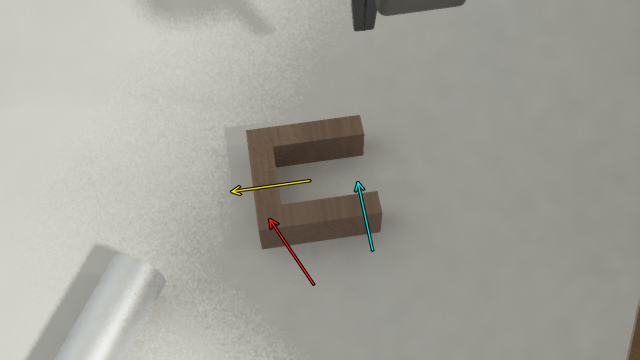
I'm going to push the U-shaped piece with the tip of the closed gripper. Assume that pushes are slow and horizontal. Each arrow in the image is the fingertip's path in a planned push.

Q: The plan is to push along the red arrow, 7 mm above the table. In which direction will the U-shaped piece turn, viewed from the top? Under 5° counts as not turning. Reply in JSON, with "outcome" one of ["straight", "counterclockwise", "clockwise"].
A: {"outcome": "clockwise"}
